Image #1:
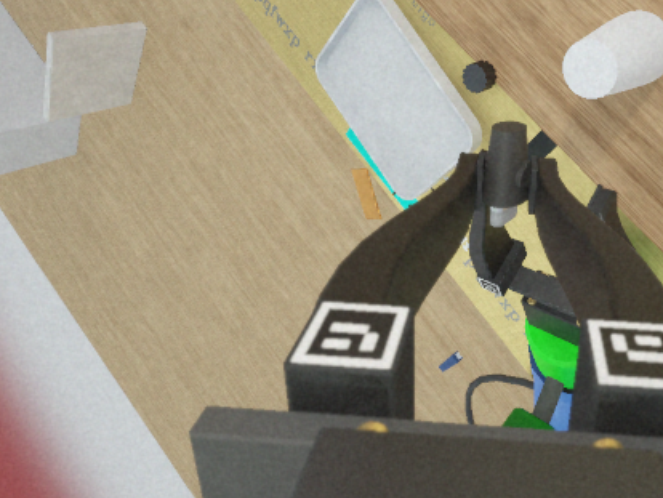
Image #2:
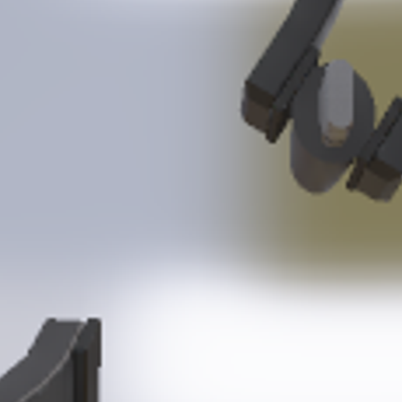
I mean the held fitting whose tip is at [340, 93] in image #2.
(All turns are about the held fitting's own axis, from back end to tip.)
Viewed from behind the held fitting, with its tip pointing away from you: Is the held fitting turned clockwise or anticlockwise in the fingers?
clockwise
